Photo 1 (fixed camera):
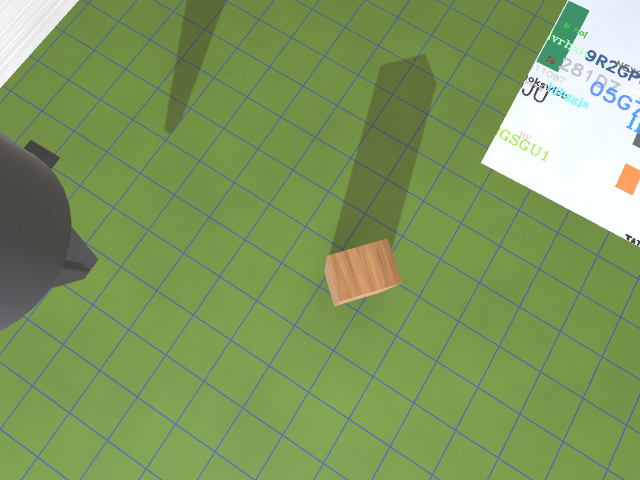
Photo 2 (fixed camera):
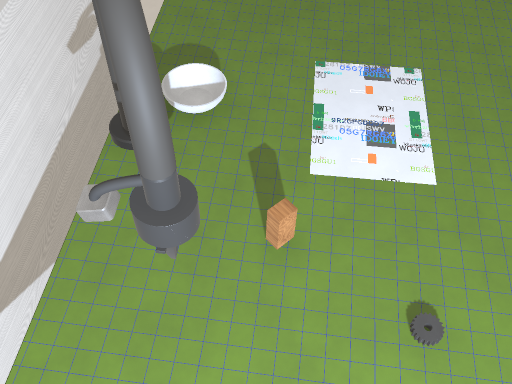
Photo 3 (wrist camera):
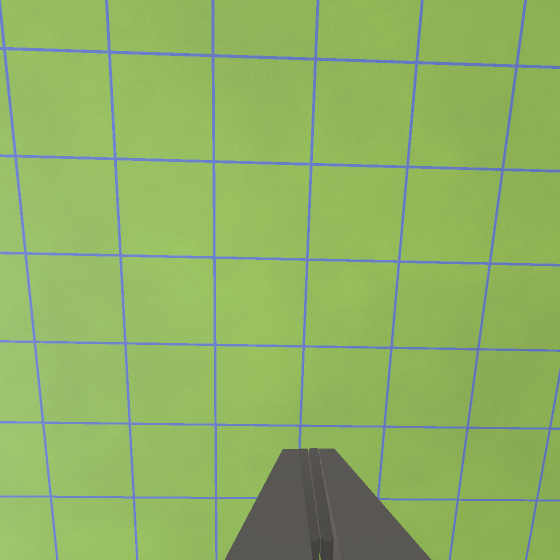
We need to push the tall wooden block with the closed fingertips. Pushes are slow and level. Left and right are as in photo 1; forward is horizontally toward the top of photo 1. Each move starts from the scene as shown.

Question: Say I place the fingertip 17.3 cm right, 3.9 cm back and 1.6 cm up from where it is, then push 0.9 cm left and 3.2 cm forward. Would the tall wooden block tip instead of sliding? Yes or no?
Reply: Yes

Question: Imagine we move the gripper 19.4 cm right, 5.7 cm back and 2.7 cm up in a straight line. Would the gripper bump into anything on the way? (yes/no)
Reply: no

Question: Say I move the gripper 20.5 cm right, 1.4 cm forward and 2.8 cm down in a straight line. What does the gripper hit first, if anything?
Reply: The tall wooden block

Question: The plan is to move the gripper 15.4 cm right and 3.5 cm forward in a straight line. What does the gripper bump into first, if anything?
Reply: Nothing
